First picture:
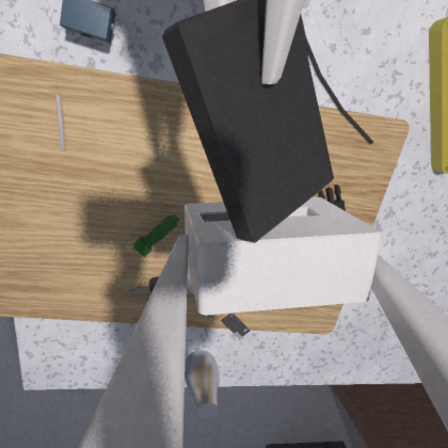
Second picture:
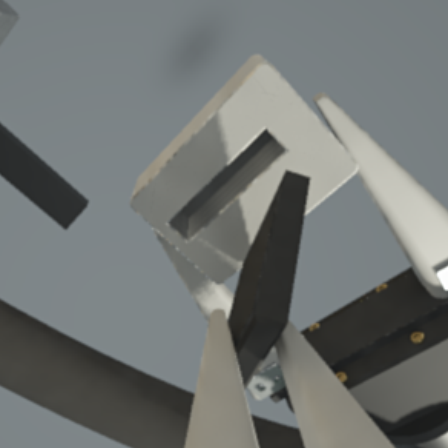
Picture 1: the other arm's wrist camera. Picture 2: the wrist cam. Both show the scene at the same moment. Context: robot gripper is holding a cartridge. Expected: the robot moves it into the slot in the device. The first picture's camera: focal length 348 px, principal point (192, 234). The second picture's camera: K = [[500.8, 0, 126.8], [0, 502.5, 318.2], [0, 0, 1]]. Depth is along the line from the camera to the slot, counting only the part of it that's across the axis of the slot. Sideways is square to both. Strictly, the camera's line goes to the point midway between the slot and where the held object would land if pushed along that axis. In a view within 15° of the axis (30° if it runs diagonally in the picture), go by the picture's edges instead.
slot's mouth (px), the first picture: (258, 214)
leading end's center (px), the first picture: (288, 210)
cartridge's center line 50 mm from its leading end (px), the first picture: (240, 40)
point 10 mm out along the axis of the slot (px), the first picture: (260, 187)
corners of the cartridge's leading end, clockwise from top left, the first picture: (242, 240), (316, 182), (330, 182), (254, 243)
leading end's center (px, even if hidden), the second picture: (273, 223)
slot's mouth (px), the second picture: (224, 189)
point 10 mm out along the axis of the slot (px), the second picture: (225, 199)
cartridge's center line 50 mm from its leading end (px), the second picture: (246, 345)
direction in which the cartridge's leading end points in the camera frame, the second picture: [0.31, -0.73, 0.61]
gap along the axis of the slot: 7 mm
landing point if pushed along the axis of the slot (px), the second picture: (270, 216)
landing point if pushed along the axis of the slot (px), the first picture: (287, 229)

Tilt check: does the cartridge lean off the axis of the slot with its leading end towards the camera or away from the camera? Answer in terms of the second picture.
towards

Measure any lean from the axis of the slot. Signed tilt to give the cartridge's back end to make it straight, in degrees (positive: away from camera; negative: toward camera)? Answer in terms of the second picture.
-12°

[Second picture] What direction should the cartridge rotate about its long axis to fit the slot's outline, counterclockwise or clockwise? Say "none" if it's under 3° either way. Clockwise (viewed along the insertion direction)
clockwise

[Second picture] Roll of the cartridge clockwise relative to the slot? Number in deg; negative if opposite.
-30

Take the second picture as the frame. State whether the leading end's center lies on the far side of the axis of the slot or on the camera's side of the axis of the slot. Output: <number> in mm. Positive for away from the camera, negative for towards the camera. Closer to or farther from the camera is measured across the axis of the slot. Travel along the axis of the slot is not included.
+13

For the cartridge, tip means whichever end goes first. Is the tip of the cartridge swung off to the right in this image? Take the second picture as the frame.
Yes.

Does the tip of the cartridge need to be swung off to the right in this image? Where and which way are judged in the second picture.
No.

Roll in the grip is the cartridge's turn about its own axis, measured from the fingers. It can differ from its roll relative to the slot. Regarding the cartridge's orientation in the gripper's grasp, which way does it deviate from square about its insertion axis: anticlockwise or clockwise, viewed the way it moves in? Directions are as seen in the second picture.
Clockwise

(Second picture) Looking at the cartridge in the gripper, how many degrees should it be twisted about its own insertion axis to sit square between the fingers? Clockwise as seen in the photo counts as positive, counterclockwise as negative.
-8°
